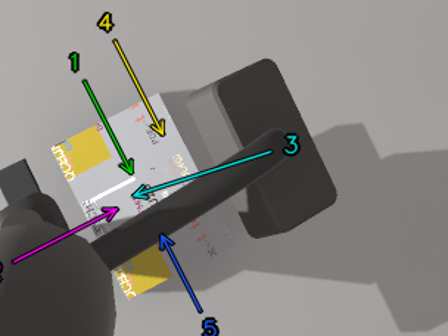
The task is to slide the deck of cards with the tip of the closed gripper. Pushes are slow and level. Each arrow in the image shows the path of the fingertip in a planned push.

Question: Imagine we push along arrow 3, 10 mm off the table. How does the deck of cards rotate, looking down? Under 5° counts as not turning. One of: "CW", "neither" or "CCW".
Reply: neither
